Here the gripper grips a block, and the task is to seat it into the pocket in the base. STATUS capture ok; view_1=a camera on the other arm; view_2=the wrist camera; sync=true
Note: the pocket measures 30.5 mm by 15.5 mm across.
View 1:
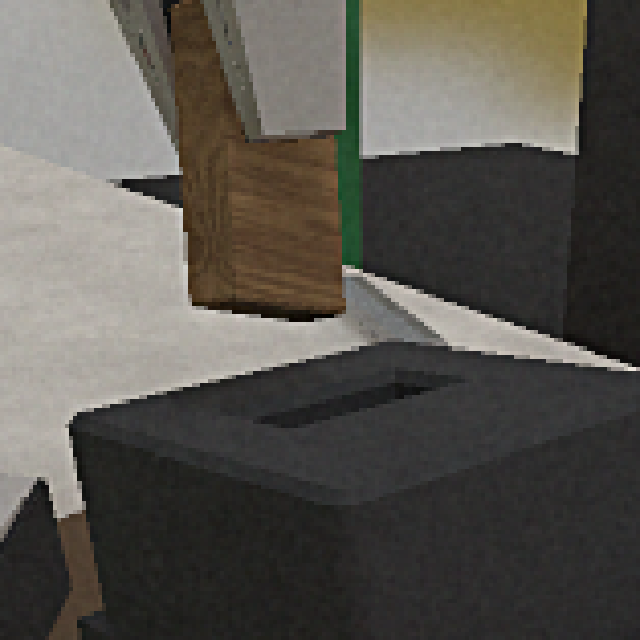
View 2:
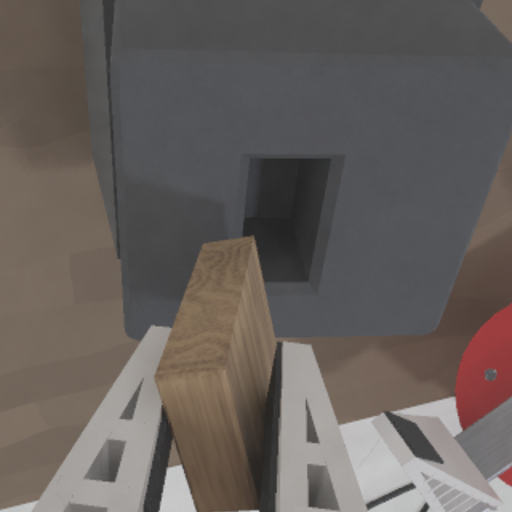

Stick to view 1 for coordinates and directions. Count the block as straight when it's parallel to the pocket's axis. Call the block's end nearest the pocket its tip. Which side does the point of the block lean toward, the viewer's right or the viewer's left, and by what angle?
The viewer's left, 3°
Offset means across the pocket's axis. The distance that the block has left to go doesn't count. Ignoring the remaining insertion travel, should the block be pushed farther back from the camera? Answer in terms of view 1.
No.
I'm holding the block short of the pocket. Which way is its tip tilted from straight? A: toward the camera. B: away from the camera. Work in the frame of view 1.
A
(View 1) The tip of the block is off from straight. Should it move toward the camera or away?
away
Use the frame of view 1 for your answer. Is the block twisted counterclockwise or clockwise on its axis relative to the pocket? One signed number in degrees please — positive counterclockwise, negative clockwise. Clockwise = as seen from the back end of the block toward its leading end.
+16
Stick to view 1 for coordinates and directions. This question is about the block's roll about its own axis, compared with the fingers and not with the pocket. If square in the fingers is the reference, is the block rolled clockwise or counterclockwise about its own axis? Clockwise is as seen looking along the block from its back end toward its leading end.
counterclockwise
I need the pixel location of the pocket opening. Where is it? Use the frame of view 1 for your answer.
(347, 395)
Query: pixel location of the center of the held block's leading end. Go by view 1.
(271, 311)
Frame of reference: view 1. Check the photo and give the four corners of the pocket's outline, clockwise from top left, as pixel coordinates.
(234, 410), (393, 371), (455, 380), (293, 424)
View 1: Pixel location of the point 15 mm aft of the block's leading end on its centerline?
(265, 213)
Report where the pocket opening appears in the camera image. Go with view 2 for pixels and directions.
(282, 231)
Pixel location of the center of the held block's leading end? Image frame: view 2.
(242, 297)
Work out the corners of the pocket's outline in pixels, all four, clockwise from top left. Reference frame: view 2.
(250, 163), (333, 164), (309, 288), (238, 289)
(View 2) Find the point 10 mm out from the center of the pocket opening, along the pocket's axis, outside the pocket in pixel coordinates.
(290, 262)
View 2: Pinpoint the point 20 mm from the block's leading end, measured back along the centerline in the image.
(229, 354)
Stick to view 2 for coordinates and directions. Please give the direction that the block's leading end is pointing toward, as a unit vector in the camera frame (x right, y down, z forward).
[0.12, -0.50, 0.86]
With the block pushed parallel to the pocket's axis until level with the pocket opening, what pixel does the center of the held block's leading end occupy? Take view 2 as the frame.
(235, 254)
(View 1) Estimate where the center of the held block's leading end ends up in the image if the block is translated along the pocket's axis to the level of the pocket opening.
(282, 396)
